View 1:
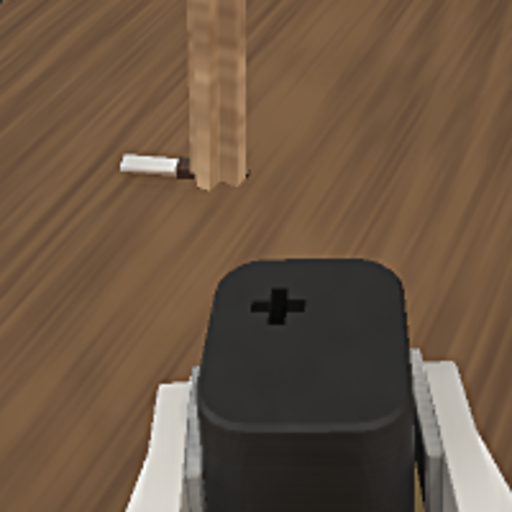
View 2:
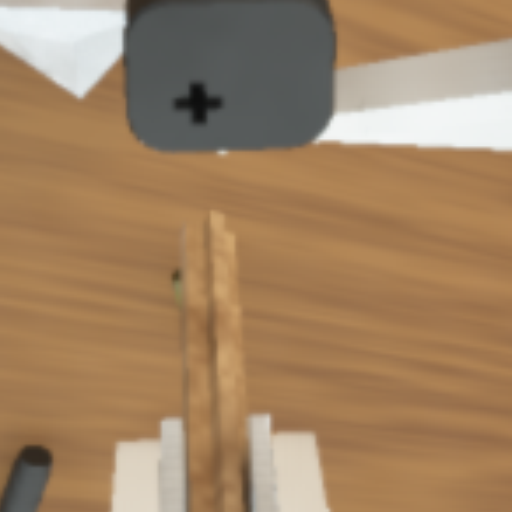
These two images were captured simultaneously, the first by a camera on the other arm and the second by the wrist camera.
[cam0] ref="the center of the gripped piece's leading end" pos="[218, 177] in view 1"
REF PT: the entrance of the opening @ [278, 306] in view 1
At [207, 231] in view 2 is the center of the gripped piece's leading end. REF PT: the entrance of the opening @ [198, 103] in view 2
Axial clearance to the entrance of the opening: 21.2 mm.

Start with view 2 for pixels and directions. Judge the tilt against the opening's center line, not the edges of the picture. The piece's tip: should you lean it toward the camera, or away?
toward
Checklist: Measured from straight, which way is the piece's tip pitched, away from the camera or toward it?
The tip is pitched 4° away from the camera.
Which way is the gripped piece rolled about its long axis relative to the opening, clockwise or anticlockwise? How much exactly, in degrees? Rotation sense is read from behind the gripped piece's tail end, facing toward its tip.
clockwise, 24°
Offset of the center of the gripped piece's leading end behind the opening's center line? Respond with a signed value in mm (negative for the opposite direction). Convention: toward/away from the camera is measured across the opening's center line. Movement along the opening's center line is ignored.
6.9
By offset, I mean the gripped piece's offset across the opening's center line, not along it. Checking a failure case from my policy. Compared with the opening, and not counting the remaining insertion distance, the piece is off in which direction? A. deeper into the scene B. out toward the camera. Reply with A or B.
A
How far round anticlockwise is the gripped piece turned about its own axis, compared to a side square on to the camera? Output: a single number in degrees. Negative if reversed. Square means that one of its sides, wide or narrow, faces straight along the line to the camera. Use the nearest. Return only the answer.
-25
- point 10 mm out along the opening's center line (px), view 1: [274, 245]
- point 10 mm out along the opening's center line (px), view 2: [199, 142]
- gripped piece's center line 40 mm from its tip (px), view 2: [216, 458]
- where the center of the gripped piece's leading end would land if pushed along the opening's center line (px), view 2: [203, 140]
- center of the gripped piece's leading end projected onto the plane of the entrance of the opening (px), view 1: [228, 310]
